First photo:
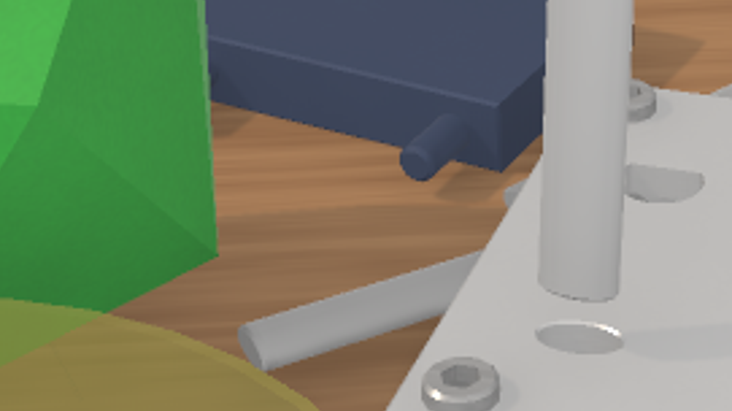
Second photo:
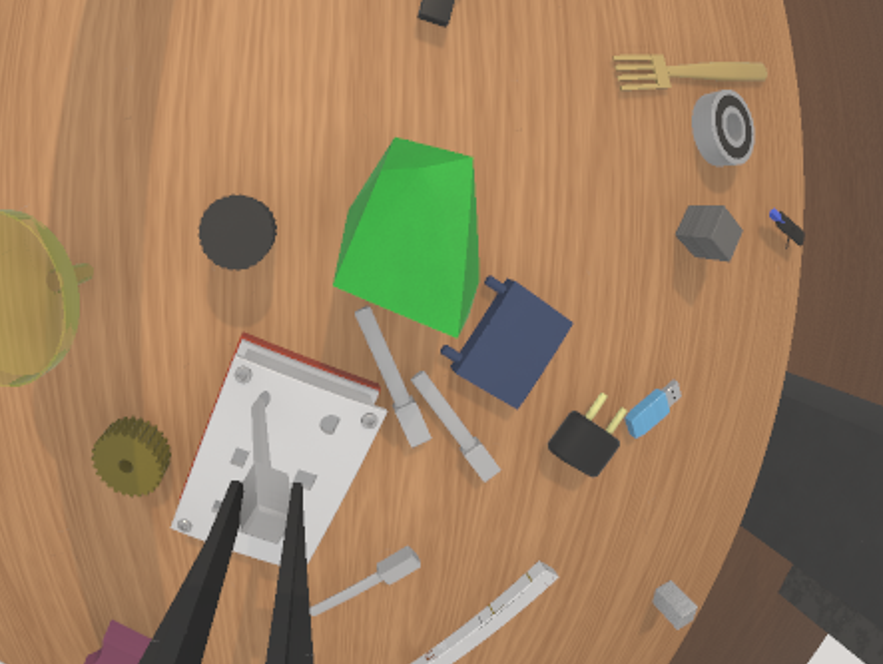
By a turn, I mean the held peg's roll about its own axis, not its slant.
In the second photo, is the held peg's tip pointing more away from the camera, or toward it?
Away
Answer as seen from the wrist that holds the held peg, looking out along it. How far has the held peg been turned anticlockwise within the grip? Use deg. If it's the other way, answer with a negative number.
-30
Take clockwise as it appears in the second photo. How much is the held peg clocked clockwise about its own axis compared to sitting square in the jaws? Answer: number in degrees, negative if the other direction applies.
30
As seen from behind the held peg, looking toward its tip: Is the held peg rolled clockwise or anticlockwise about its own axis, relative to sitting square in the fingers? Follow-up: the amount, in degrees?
Clockwise, 30°
